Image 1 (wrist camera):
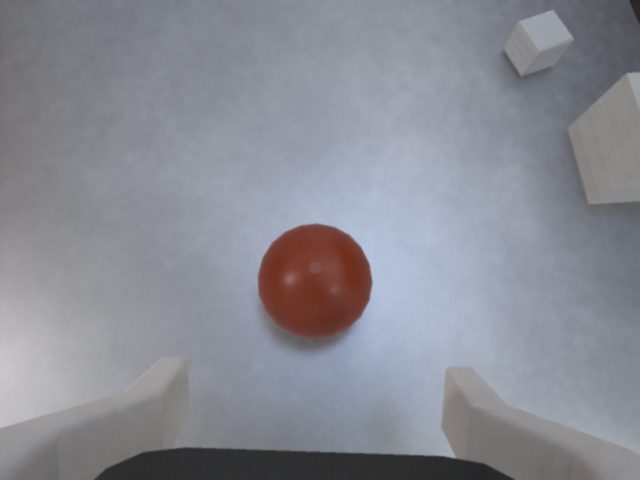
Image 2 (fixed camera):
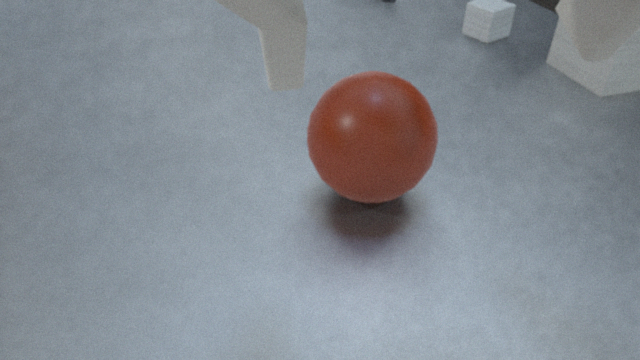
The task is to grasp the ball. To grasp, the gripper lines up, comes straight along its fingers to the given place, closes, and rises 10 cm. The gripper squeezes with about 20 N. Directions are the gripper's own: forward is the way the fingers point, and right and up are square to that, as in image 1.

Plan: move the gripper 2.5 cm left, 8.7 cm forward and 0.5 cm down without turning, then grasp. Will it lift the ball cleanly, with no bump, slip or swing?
No.

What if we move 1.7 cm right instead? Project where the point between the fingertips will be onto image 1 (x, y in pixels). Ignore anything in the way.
(371, 397)

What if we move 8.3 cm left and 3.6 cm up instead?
(41, 271)
